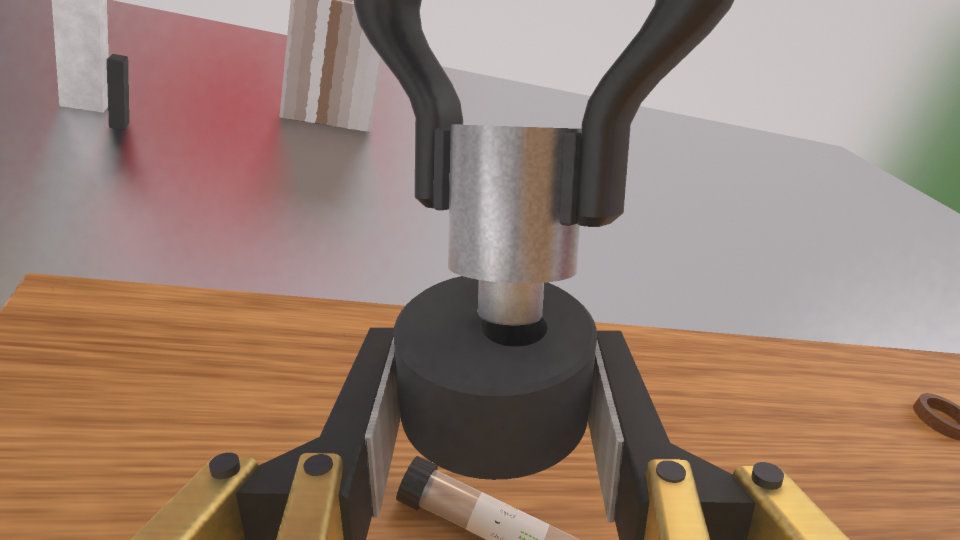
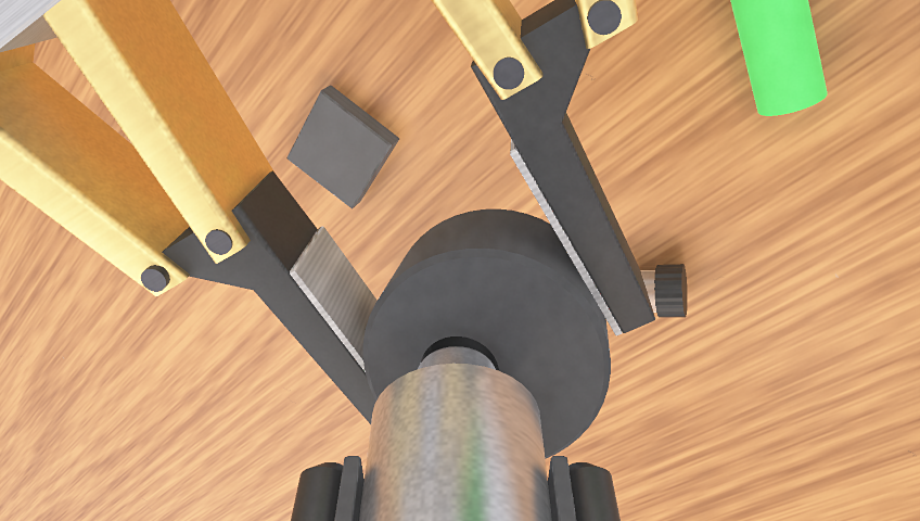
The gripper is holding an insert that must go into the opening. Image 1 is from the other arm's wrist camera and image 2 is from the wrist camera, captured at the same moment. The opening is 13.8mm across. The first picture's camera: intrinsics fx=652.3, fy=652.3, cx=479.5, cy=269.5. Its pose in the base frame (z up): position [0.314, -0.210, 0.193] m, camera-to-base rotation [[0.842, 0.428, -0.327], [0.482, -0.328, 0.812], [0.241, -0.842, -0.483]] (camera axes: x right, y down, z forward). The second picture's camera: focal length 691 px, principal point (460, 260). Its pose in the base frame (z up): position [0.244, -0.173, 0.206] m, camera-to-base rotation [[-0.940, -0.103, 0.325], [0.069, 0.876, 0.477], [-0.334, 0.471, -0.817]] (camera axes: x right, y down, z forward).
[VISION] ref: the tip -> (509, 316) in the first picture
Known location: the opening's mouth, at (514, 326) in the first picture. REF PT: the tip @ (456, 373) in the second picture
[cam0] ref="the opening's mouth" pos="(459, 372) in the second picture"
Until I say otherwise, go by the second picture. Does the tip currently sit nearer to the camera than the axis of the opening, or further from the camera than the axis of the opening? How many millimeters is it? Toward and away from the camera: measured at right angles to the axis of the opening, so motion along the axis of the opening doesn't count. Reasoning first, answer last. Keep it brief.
The second picture: tip at (456, 373), opening at (459, 372)
The first picture: tip at (509, 316), opening at (514, 326)
Let g be the gap along the axis, d the offset away from the second picture's camera, and s the offset to the right in the second picture
s ≈ -0.4 mm
In the second picture it looks 0.3 mm out along the axis: 0.52 g + 0.86 d = 0.3
In the first picture it looks 2.1 mm out along the axis: 0.81 g + 0.43 d + 0.4 s = 2.1
Solving: g = 3.8 mm, d = -2.0 mm
Answer: Nearer, 2.0 mm

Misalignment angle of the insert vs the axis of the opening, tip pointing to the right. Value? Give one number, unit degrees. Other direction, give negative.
-12

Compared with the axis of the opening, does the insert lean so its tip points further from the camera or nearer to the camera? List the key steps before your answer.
Tip at (456, 373)
20 mm back along its center line: (455, 477)
If it were straight, that would be at (435, 445)
The difference has a component of 28.5 px further from the camera
At about 5.78 px/mm, that's 28.5 / 5.78 = 4.9 mm
Its back end leans asin(4.9 / 20) = 14° that way, so its tip points nearer to the camera
Answer: Nearer
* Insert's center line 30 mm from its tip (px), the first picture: (516, 168)
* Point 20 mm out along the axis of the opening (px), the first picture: (516, 242)
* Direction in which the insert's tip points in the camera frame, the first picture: [-0.03, 0.98, 0.22]
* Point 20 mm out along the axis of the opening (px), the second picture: (439, 441)
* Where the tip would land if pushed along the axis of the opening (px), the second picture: (459, 362)
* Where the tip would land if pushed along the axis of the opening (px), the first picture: (509, 330)

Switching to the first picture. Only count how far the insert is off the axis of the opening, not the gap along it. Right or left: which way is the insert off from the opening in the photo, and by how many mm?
Left, 1.0 mm

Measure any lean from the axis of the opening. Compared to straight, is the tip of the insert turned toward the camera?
Yes

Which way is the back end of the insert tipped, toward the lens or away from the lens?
Away from the lens
